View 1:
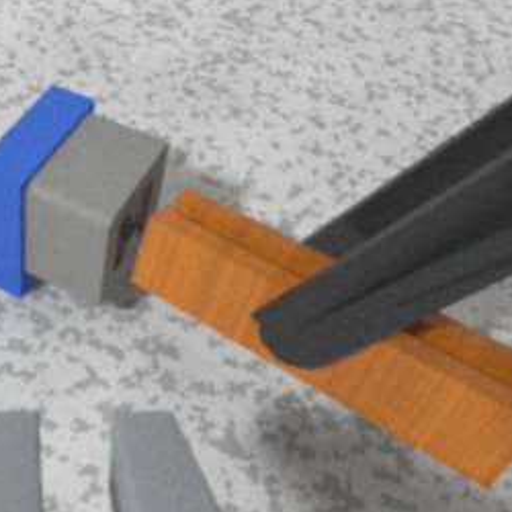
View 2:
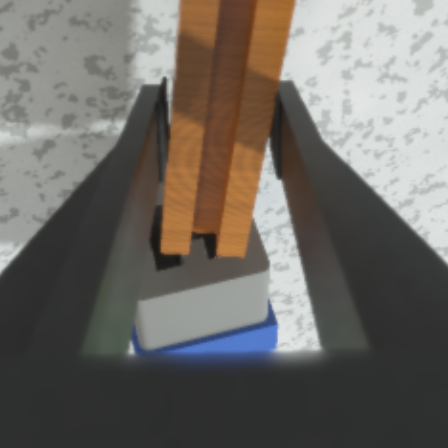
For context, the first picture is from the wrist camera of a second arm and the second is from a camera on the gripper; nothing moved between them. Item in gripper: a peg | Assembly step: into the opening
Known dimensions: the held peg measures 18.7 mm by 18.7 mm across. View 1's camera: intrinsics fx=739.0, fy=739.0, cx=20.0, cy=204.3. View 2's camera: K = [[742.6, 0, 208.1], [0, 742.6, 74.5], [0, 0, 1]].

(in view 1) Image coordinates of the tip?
[159, 233]
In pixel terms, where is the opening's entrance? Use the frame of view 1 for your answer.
[134, 225]
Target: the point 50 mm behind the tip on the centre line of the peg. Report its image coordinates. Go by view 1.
[367, 345]
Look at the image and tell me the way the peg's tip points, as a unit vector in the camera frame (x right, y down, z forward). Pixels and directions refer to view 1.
[-0.78, -0.45, 0.43]
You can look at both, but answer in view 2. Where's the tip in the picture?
[202, 221]
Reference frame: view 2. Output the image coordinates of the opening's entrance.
[187, 229]
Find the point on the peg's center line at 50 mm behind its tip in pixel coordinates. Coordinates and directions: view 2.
[225, 53]
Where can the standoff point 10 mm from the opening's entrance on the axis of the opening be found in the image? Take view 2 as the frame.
[185, 203]
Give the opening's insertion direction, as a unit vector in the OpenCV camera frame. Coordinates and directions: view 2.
[0.03, 0.75, 0.66]
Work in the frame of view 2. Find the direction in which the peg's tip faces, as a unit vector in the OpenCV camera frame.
[-0.09, 0.76, 0.64]
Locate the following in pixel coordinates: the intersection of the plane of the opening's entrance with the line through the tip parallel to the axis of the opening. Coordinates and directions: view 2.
[203, 241]
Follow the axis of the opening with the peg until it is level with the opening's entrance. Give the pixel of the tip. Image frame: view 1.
[130, 221]
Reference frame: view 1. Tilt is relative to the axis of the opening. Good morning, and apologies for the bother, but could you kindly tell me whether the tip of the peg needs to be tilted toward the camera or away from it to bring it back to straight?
Toward
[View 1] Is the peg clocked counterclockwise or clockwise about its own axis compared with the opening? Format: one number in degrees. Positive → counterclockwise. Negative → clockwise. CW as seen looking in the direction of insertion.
-14.0
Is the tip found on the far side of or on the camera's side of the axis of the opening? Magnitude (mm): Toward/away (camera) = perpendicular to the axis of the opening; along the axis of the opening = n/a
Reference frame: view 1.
Camera's side, 5.3 mm
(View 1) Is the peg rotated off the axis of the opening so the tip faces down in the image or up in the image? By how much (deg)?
Up, 4.9°
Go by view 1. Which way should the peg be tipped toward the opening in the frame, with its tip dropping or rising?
dropping
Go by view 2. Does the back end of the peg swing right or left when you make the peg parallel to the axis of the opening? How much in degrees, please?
Left, 6.8°
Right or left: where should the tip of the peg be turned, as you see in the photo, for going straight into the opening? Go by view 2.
right
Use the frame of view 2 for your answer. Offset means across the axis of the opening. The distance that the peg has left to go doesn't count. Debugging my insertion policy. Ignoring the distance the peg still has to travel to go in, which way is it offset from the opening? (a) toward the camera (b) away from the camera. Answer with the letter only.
a
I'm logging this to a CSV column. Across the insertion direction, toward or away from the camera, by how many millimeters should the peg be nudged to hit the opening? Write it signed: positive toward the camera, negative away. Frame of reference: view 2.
-3.8
